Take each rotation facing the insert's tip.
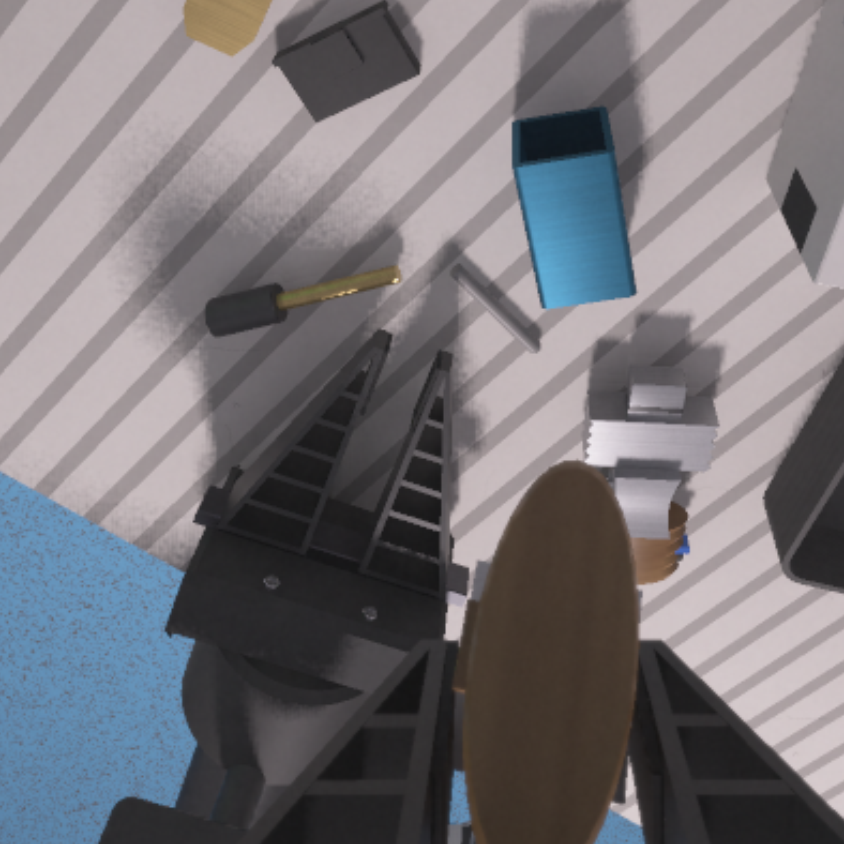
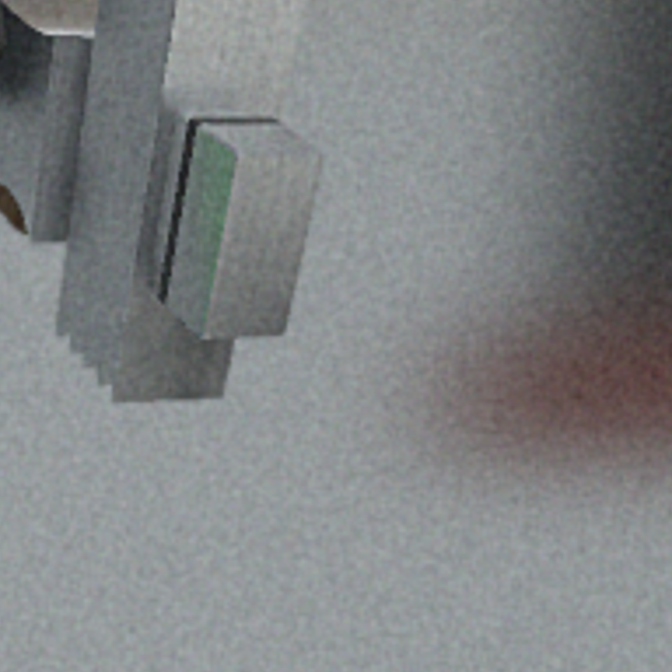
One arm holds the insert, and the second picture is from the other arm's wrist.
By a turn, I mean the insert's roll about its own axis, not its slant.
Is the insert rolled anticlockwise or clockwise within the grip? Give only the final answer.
Anticlockwise

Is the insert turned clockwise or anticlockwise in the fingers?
Anticlockwise
